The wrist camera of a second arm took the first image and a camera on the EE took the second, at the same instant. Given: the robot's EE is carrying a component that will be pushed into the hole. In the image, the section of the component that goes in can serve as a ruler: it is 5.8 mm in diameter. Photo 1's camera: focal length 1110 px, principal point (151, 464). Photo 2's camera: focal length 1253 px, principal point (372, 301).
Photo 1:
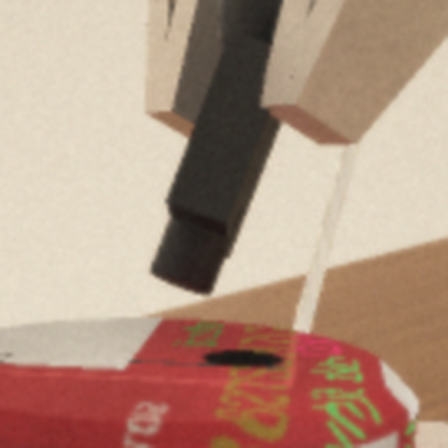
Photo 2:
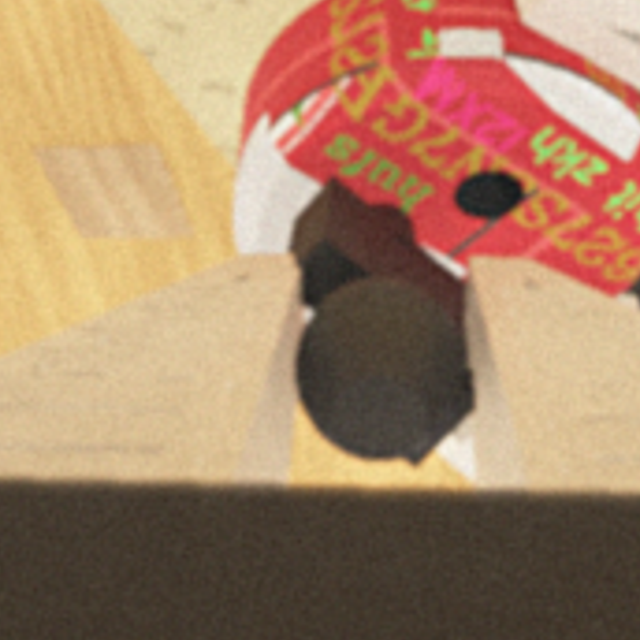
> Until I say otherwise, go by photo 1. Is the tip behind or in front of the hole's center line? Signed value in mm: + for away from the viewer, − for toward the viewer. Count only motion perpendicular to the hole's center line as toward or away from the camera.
8.1
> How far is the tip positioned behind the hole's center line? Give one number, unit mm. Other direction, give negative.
8.1
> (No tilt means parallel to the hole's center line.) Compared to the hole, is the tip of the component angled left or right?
Left.
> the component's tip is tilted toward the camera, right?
yes
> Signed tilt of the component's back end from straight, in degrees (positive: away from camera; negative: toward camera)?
+17°
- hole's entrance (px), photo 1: (243, 358)
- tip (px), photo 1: (179, 284)
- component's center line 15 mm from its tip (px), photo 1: (242, 121)
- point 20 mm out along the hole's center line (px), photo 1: (254, 98)
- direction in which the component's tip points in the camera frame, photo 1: [-0.36, 0.93, 0.03]
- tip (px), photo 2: (383, 231)
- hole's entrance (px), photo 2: (488, 195)
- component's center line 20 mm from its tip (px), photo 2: (380, 328)
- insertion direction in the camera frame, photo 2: [-0.02, -0.76, 0.65]
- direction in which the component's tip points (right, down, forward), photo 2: [0.02, -0.41, 0.91]
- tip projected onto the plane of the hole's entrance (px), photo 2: (381, 194)
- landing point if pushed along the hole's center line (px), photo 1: (178, 337)
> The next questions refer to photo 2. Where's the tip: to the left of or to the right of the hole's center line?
left
